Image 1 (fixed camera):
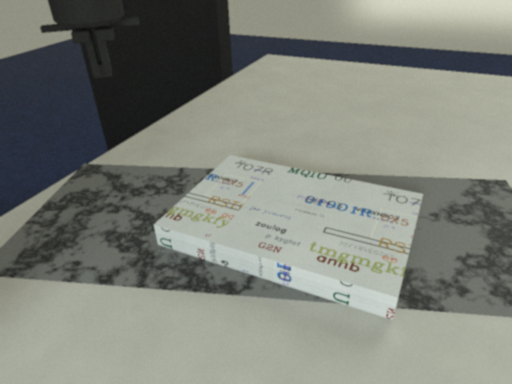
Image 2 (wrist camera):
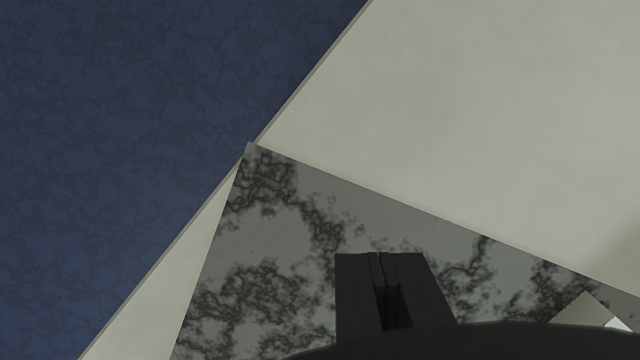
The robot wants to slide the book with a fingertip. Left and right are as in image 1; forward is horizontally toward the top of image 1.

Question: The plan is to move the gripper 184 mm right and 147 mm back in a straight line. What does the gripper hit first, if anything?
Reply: Nothing
